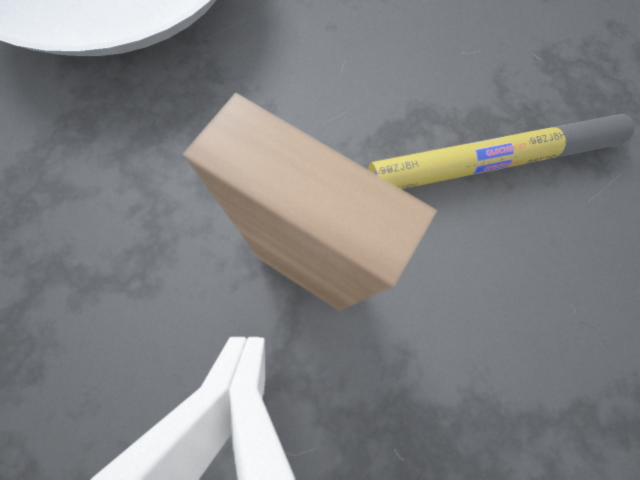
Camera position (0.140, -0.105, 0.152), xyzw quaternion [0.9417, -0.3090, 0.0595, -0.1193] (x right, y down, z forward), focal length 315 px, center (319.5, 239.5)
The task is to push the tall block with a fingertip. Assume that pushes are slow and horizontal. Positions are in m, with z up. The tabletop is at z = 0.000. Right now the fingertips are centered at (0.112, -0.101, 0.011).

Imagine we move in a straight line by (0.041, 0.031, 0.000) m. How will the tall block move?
It slides, and turns clockwise by about 30° (seen from above).

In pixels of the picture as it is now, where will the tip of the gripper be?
(284, 244)

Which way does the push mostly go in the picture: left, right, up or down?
up
